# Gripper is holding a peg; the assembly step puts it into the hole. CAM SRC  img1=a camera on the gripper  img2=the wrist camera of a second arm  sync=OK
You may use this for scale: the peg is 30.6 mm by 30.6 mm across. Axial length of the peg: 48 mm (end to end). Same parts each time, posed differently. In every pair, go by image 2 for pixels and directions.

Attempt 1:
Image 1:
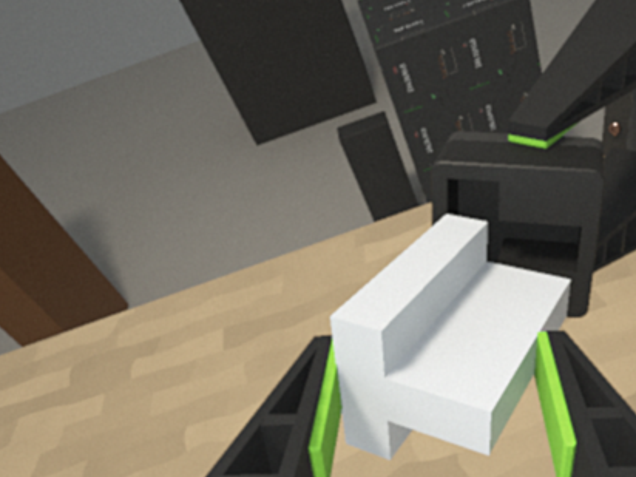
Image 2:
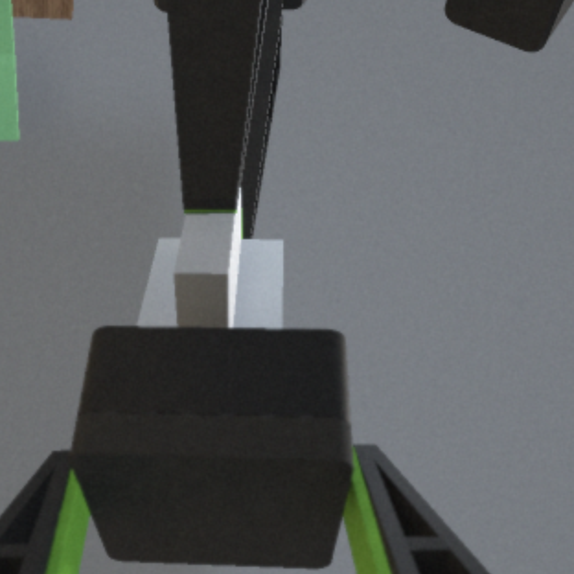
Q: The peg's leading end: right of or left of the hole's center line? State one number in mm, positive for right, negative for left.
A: -4

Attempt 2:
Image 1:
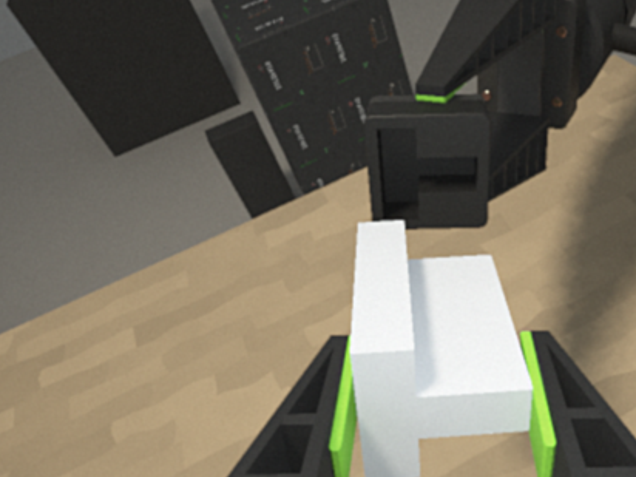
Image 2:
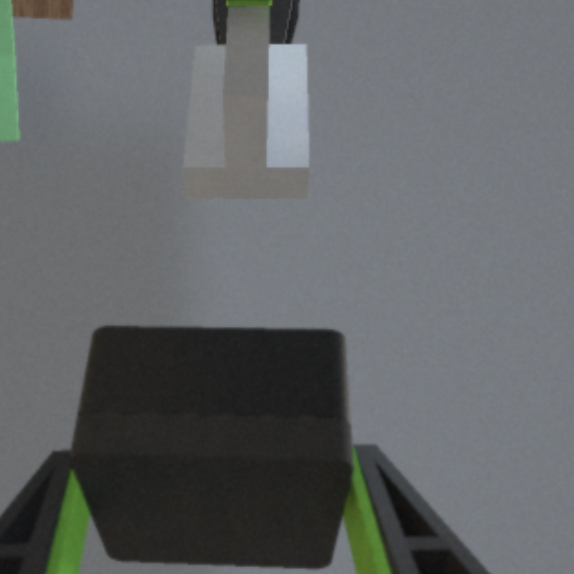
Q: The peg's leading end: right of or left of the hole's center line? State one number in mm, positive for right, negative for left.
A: 3

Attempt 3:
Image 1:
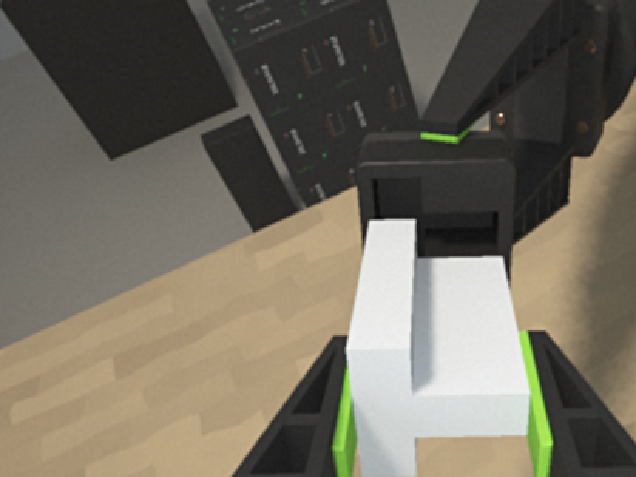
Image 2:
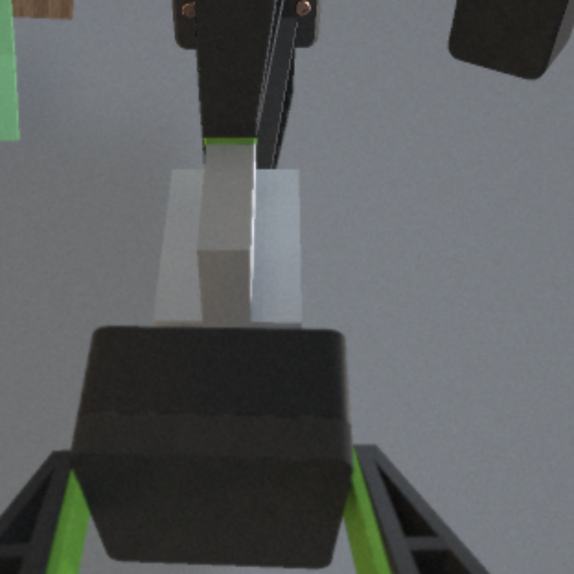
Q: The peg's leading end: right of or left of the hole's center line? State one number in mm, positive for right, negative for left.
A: 0

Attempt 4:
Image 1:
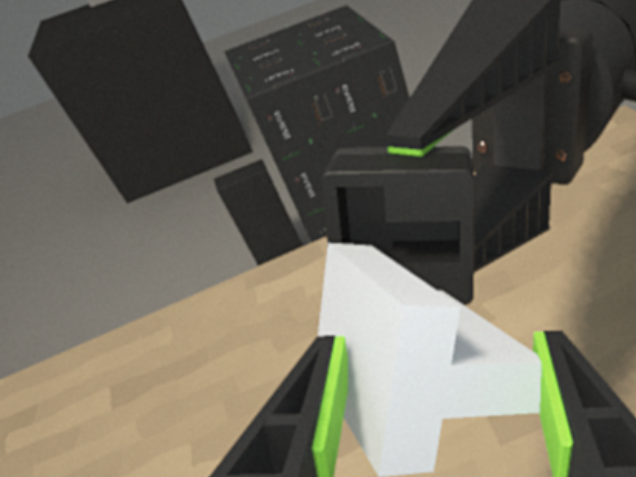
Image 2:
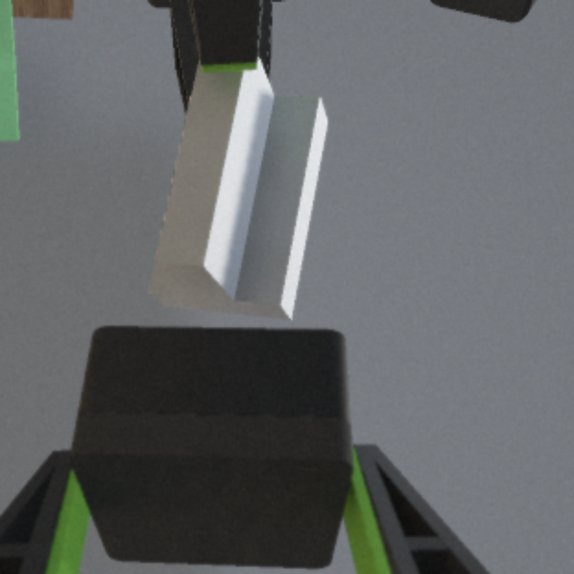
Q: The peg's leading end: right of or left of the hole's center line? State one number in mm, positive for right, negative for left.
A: -5
